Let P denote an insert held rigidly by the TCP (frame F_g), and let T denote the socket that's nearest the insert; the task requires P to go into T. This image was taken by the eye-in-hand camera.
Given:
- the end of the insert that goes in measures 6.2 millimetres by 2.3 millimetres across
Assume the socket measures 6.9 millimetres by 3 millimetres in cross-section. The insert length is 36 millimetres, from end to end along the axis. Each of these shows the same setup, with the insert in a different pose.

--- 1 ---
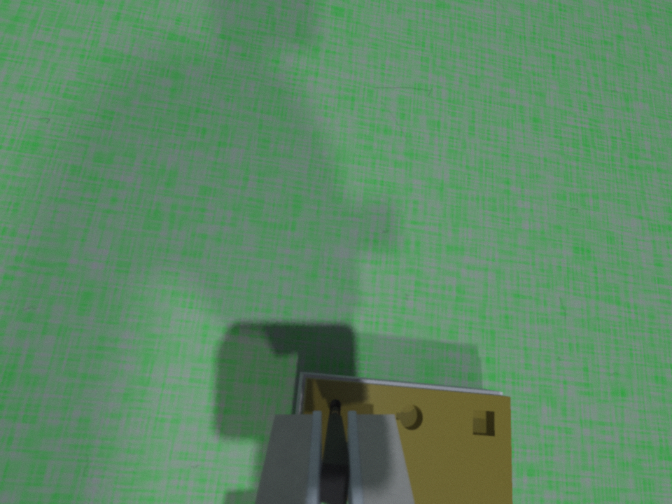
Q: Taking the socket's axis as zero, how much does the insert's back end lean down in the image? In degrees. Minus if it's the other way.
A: 15
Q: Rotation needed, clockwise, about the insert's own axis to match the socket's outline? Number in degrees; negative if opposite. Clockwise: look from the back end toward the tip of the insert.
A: 0
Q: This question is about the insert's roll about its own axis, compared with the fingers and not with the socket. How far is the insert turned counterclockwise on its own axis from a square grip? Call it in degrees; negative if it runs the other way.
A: -6
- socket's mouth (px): [335, 411]
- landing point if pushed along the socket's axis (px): [331, 413]
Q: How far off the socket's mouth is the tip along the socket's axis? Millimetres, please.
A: Hard to tell from nearly end-on: probably 0 to 13 mm. A look from the side would settle it.

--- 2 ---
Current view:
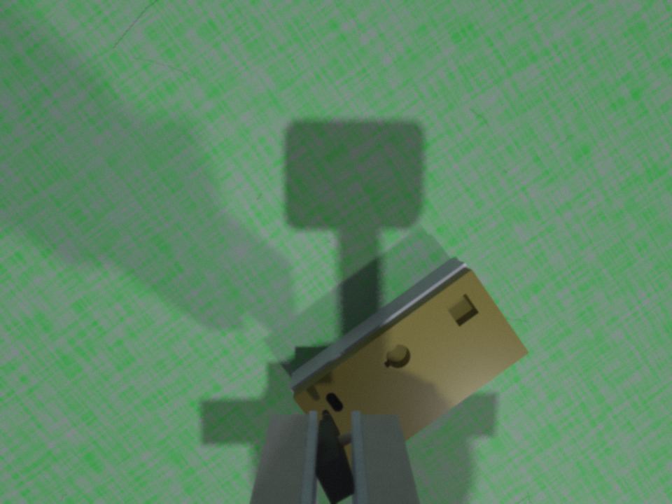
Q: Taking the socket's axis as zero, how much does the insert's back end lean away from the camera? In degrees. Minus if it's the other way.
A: -6
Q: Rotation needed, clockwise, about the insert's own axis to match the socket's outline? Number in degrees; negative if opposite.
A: -9
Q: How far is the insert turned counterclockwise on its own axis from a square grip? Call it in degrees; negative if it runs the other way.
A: 27
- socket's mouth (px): [334, 402]
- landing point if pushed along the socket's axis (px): [327, 406]
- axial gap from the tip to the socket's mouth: 7.4 mm

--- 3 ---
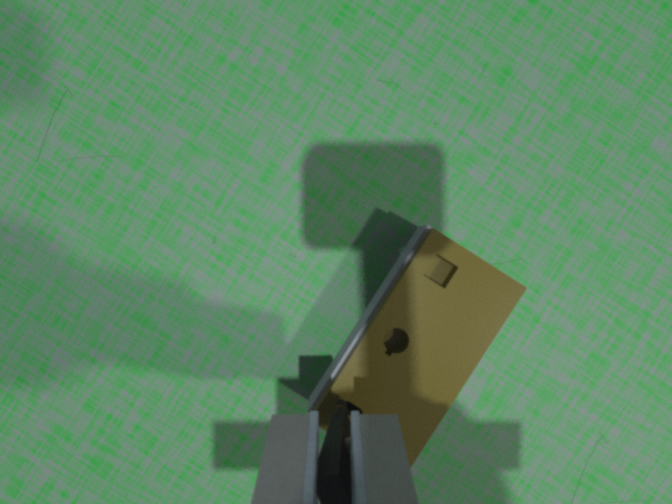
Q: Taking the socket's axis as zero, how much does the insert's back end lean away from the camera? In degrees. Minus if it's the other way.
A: 8
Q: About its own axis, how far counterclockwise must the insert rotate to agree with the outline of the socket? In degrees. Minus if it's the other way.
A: 38
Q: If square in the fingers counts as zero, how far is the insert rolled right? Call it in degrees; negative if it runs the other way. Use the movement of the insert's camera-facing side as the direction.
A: -20
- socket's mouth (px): [351, 409]
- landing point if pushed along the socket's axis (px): [343, 404]
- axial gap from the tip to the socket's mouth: 1.9 mm

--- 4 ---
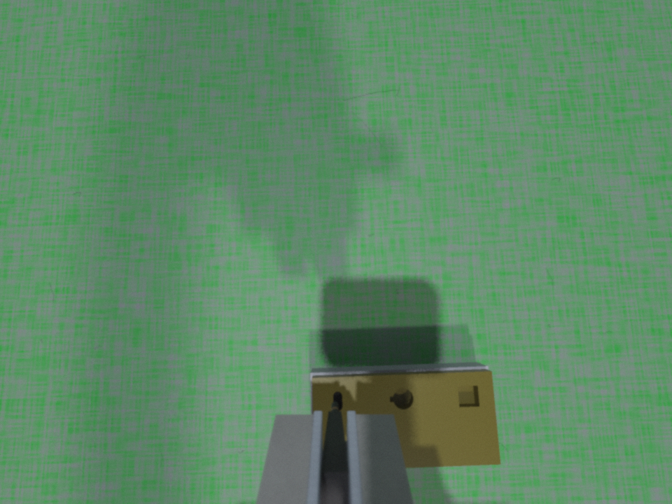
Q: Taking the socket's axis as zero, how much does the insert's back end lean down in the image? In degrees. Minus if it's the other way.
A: 15
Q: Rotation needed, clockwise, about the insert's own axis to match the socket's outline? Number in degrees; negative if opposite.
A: -2
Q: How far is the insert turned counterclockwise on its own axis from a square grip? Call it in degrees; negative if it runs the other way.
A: 0
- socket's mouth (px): [337, 401]
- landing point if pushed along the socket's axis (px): [335, 389]
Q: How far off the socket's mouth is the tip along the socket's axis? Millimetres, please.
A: Hard to tell from nearly end-on: probably 26 to 44 mm. A look from the side would settle it.

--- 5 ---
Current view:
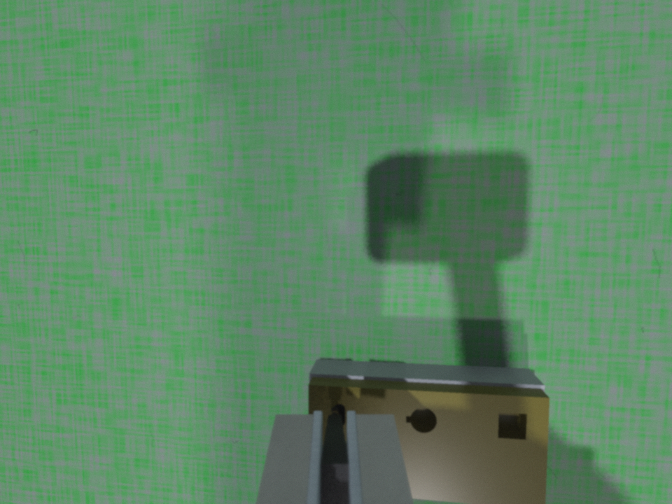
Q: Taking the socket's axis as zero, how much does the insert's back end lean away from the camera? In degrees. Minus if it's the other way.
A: -5
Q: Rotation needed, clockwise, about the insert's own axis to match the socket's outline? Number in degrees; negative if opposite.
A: 0
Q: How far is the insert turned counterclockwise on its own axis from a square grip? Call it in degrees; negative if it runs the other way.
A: 0
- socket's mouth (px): [339, 415]
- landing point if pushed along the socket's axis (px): [335, 412]
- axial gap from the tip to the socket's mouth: 2.1 mm

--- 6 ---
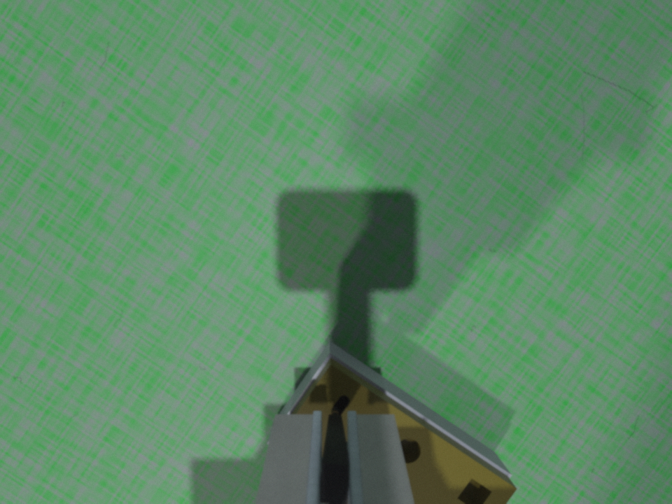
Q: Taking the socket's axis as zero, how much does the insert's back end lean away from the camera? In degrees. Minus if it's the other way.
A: -2
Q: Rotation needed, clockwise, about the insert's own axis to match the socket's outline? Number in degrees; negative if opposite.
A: 29
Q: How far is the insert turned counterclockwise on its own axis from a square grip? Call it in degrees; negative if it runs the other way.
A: -5
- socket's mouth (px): [340, 406]
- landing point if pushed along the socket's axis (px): [334, 414]
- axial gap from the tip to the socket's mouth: 0.7 mm

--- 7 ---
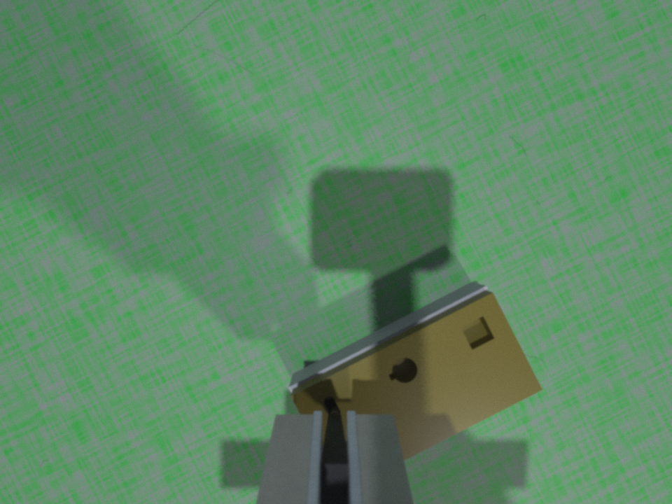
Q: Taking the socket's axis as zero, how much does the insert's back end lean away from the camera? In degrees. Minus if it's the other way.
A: 0
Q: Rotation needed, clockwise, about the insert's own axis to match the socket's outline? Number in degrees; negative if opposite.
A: -27
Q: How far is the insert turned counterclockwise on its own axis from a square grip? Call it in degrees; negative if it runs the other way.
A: 0
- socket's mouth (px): [332, 407]
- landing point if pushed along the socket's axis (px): [334, 412]
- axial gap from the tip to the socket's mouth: 2.6 mm

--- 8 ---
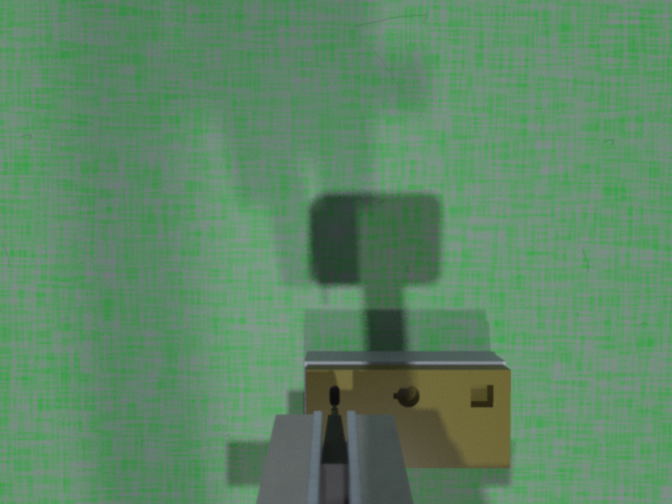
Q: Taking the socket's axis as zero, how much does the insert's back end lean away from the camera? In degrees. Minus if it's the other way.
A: 0
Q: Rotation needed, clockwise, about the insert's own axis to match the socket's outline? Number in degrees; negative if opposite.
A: 0
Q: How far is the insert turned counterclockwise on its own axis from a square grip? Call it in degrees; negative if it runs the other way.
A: 0
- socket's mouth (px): [334, 396]
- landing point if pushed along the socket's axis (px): [334, 396]
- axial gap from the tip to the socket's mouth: 16.3 mm
